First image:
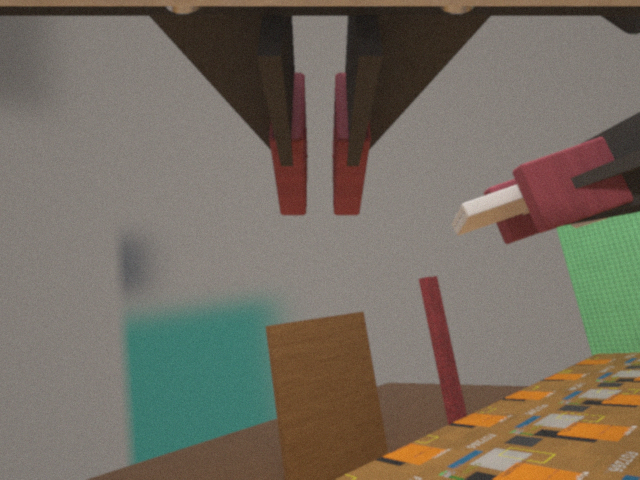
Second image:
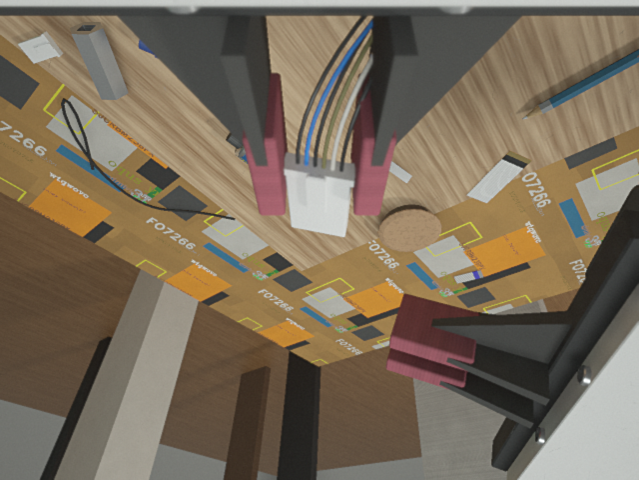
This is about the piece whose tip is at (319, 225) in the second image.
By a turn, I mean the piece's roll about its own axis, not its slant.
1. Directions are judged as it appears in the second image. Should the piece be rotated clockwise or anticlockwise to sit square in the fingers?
anticlockwise

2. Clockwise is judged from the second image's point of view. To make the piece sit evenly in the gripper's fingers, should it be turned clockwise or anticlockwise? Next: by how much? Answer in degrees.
anticlockwise, 13°

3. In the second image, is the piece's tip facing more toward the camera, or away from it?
away

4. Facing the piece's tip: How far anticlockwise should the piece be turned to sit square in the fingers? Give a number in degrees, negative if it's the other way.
-13

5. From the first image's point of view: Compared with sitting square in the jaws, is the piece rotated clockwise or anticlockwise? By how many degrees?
anticlockwise, 13°
